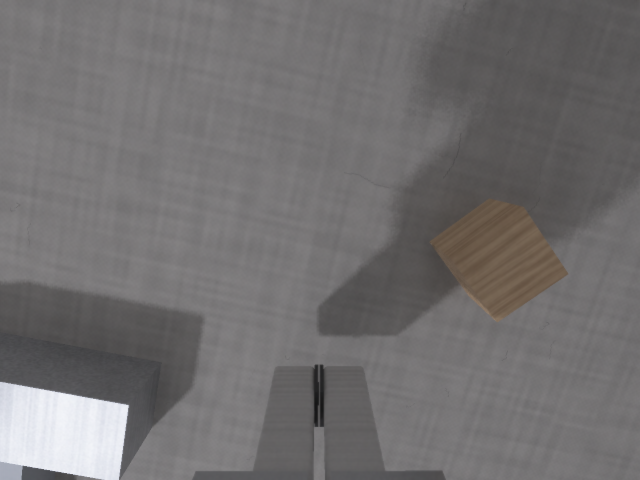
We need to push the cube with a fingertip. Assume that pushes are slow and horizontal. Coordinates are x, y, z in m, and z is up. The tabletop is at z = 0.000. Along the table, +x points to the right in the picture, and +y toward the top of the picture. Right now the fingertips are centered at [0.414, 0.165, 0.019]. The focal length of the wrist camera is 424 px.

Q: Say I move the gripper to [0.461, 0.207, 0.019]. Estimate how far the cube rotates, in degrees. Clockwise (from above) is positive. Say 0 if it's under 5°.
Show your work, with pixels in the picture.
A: The push goes from [319, 380] to [473, 253].
In the picture, it goes mostly right.
The center of mass is at [492, 256]. Projected to the push's height, it's at [501, 261].
The push's line passes above the center of mass.
Pushing right, above the center of mass, turns it clockwise.
Answer: 22

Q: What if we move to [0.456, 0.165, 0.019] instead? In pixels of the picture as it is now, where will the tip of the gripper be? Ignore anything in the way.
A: [447, 380]
